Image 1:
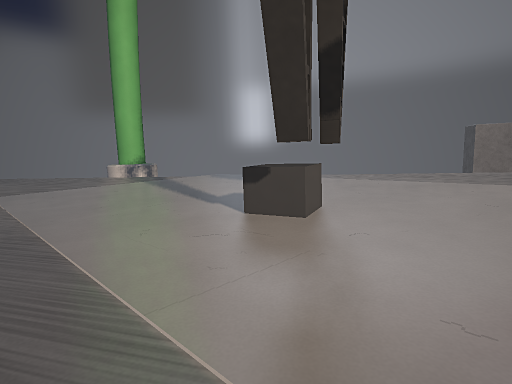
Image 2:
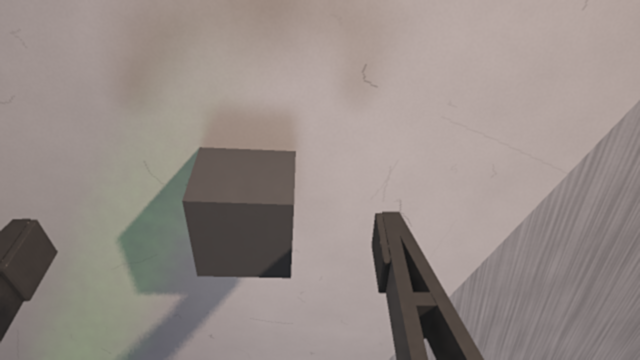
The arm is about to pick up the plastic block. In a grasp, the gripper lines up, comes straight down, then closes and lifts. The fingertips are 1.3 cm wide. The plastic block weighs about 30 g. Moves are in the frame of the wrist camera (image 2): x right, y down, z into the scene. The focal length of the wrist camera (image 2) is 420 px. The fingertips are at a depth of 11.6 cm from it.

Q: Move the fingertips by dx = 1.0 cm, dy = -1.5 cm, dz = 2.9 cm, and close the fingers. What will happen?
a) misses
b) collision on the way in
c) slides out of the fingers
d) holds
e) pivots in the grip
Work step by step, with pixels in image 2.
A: Open fingertips: [133, 180] and [391, 176]
Their height above the table: 0.8 cm
Way in: clear.
The fingers overlap it by 1.9 cm from their tips.
Width at the pads: 3.4 cm
Once gripped, the pads press on it head-on.
Weight: about 30 g
Center of mass: [246, 214], 1.3 cm horizontally from the middle of where it's gripped
The pads can hold that.
Answer: d
